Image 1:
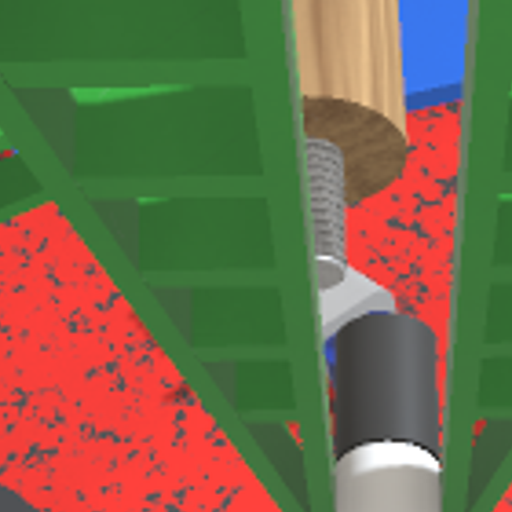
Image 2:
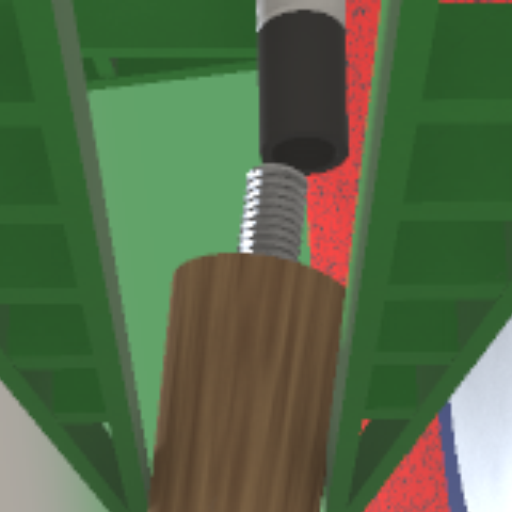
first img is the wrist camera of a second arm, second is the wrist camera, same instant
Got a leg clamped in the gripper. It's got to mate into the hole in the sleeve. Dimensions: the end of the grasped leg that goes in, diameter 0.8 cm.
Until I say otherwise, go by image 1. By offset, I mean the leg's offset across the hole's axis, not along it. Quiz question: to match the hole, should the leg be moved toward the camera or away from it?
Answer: Away from it
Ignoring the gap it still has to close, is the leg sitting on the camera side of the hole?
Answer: Yes
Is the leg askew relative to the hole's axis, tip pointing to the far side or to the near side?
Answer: Far side
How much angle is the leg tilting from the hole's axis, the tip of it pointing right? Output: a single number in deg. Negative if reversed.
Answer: 1
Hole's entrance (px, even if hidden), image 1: [385, 343]
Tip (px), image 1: [312, 275]
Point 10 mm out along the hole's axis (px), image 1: [384, 268]
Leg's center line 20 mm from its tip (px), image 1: [308, 114]
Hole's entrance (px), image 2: [304, 154]
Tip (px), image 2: [278, 178]
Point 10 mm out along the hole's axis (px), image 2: [306, 228]
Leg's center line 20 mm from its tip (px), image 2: [257, 334]
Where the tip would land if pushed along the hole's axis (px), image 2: [277, 123]
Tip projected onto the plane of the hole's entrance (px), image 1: [312, 329]
